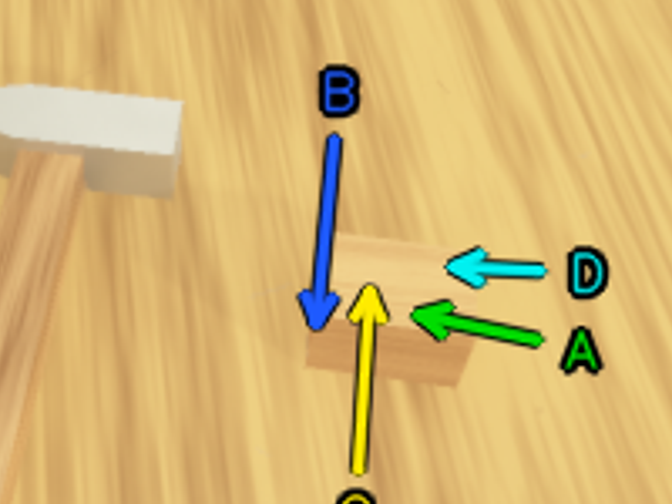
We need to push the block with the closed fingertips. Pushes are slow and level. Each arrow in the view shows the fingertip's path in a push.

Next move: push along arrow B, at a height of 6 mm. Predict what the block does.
It slides, and turns counterclockwise by about 65° (seen from above).
